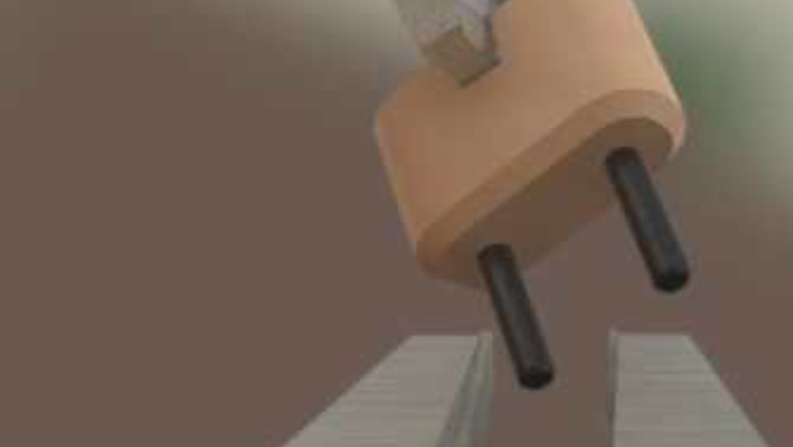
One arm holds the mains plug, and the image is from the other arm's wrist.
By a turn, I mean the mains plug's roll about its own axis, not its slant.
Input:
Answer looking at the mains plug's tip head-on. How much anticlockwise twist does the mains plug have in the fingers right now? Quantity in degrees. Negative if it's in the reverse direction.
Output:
+1.9

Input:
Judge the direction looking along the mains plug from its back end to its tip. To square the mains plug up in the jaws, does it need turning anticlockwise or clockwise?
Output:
anticlockwise

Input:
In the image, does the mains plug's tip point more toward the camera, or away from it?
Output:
toward
